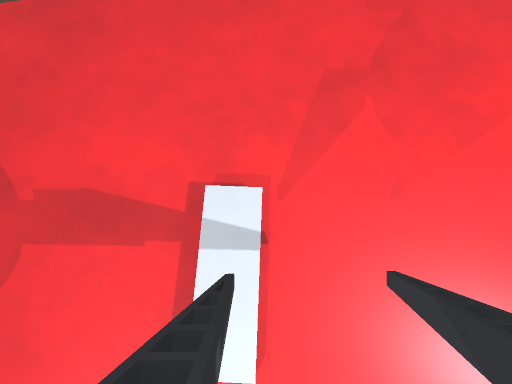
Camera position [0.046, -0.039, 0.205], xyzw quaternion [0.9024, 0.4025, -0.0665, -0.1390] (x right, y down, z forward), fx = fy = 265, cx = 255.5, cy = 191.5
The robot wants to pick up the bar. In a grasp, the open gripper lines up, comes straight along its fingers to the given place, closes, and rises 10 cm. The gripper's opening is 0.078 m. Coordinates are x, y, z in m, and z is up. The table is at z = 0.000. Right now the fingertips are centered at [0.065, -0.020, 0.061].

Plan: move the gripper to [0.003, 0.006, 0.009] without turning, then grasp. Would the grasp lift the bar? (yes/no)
no
